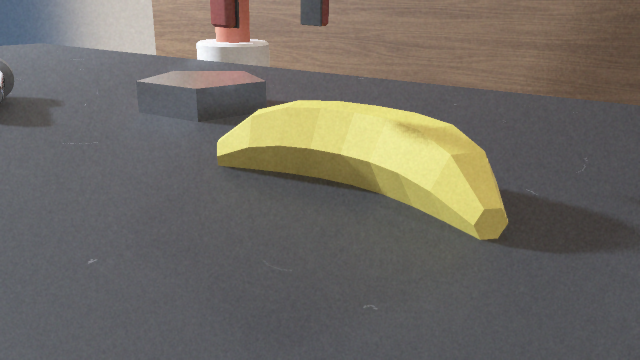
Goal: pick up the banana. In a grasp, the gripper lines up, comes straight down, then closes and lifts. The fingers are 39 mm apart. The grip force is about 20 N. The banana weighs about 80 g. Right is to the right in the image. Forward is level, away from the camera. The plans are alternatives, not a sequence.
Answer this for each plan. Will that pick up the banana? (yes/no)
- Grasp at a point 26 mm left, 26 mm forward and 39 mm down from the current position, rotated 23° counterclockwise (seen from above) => no
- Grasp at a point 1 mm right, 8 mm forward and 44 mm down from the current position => no
